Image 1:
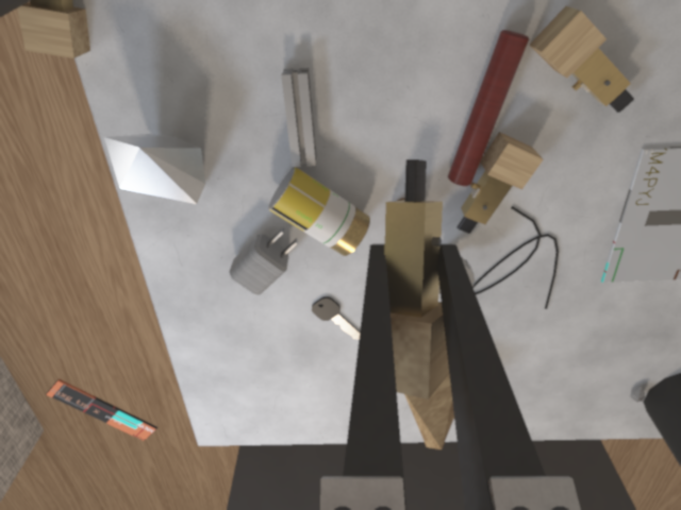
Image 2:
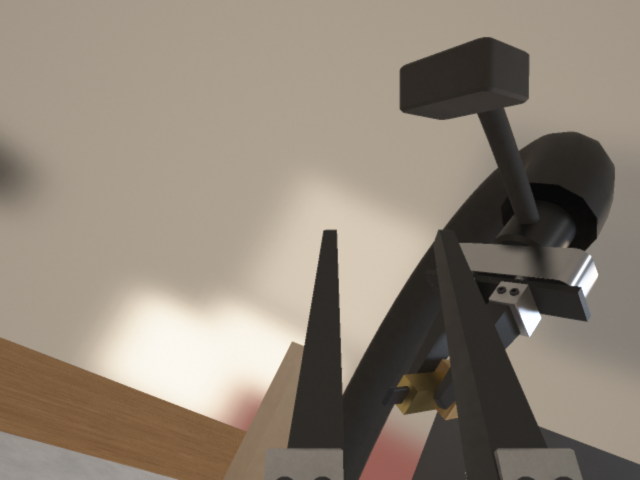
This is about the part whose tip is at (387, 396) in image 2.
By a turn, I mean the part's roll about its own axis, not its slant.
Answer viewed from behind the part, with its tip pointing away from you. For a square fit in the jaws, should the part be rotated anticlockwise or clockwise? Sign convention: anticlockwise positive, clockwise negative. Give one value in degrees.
-28

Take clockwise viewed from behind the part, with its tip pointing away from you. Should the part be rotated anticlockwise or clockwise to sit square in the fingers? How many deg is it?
Clockwise, 28°

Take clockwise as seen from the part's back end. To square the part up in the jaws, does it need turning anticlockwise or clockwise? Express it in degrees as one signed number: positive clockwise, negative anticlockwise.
28

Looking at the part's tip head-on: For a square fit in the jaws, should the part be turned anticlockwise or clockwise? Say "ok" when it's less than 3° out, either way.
Anticlockwise
